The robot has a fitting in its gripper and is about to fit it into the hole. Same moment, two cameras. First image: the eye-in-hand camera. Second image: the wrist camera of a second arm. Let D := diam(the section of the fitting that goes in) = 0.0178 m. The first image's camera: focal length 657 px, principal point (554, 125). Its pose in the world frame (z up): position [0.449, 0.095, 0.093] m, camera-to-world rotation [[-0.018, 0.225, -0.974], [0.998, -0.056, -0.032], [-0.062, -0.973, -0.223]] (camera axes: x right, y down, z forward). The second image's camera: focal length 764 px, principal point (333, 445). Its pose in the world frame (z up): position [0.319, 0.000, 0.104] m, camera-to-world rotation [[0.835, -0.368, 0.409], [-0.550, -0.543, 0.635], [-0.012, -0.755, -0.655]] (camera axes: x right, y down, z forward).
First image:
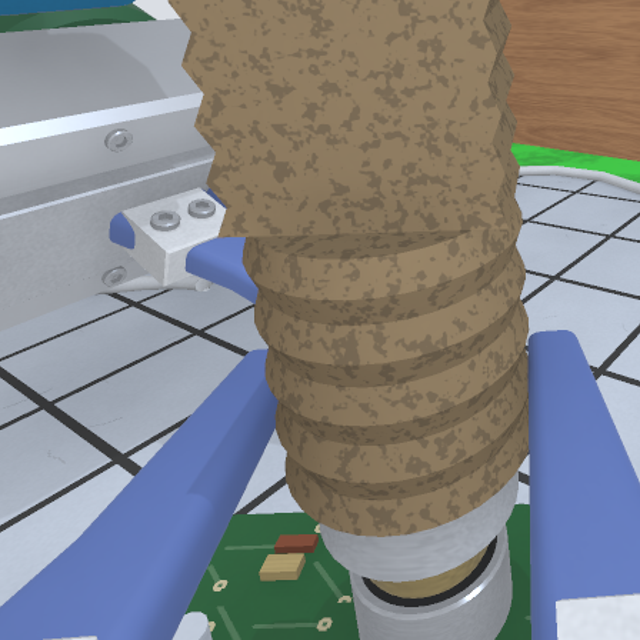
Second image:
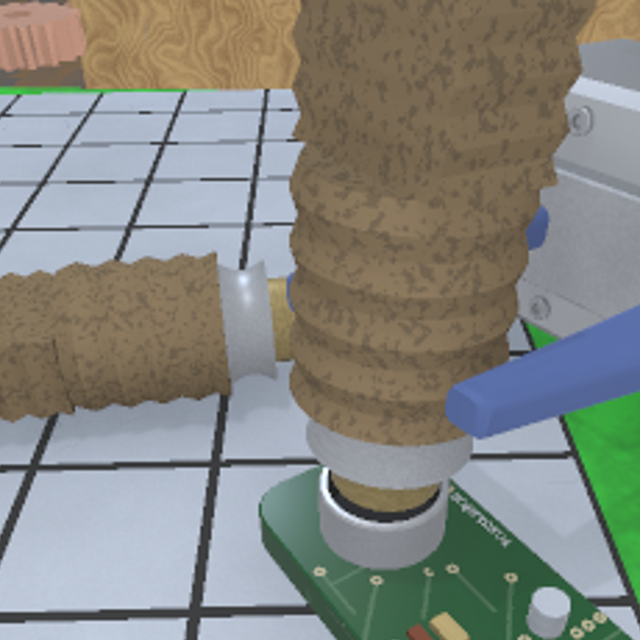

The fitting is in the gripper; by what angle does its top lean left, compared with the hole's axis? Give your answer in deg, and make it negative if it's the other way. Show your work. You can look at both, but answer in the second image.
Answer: Tip at (385, 476)
50 mm back along its center line: (416, 163)
If it were straight, that would be at (398, 171)
The difference has a component of 17.4 px right
At about 8.3 px/mm, that's 17.4 / 8.3 = 2.1 mm
Its top leans asin(2.1 / 50) = 2° that way, so its tip points left
Answer: -2
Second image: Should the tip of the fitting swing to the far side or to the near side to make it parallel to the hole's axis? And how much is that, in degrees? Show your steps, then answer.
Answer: If it were straight, the fitting would be seen about 47° from end-on
It's seen about 50° from end-on
Its top leans 50 - 47 = 3° to the far side, so its tip points to the near side
Answer: far side, 3°
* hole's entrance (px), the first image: (429, 543)
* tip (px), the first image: (427, 537)
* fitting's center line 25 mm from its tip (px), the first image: (408, 384)
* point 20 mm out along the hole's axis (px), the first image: (413, 416)
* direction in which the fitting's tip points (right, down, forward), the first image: [0.04, 0.96, 0.29]
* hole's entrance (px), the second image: (383, 480)
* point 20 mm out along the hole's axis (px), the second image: (388, 381)
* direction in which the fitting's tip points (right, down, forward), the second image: [-0.04, 0.79, 0.61]
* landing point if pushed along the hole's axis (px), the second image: (385, 480)
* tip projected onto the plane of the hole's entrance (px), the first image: (428, 544)
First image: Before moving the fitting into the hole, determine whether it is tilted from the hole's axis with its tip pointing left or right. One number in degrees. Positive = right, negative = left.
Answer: 0
